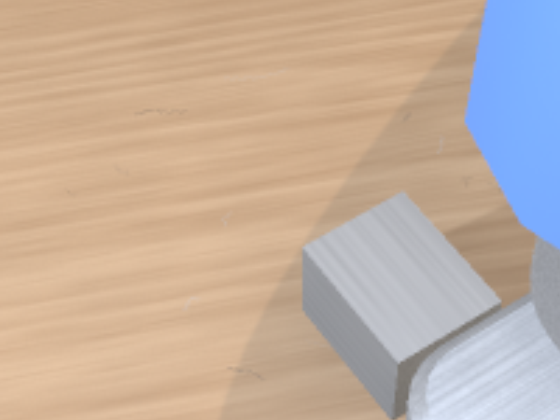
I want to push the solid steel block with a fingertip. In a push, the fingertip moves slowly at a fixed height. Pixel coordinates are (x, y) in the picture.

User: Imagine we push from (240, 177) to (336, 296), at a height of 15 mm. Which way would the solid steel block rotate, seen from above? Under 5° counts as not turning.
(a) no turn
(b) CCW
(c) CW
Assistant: b
